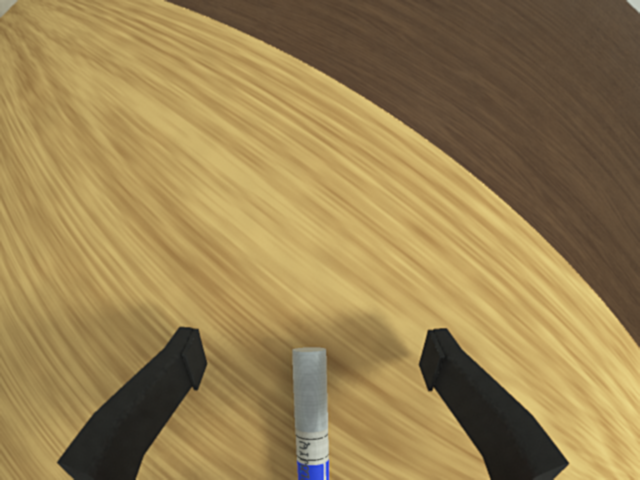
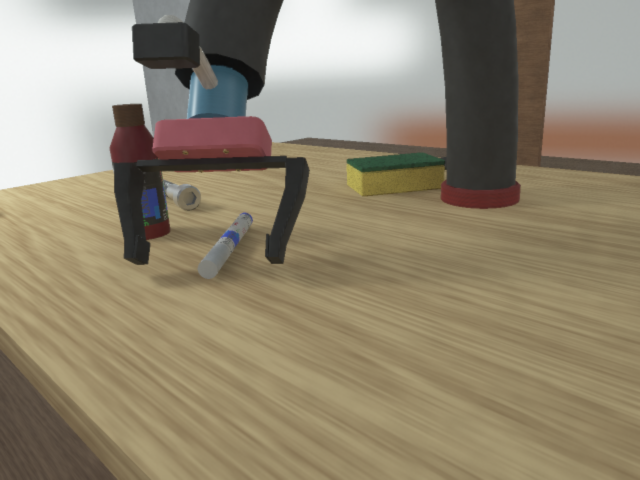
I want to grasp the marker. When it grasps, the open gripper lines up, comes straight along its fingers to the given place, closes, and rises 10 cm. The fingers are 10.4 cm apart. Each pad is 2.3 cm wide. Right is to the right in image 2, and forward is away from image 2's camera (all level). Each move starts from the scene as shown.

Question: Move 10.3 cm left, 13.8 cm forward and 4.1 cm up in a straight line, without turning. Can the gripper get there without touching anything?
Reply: No

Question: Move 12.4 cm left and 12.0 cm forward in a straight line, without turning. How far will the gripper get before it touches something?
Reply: About 5.1 cm

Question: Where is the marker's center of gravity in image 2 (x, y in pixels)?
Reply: (228, 241)

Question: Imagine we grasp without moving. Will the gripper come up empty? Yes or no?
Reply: No

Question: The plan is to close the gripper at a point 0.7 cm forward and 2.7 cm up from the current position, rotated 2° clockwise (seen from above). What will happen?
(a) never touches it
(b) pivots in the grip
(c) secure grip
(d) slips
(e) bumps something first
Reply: a

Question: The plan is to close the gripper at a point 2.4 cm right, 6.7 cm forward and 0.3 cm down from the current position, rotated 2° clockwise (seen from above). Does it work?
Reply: Yes.

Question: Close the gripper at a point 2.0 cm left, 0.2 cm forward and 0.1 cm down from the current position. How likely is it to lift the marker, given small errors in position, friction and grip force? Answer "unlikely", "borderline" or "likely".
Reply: borderline

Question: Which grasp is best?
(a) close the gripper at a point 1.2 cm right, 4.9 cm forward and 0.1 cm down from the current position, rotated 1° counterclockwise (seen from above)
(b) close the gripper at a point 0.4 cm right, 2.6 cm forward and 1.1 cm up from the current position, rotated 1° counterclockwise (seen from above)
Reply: (a)

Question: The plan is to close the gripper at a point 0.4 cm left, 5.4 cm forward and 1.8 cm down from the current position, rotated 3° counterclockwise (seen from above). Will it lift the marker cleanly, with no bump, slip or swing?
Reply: No.
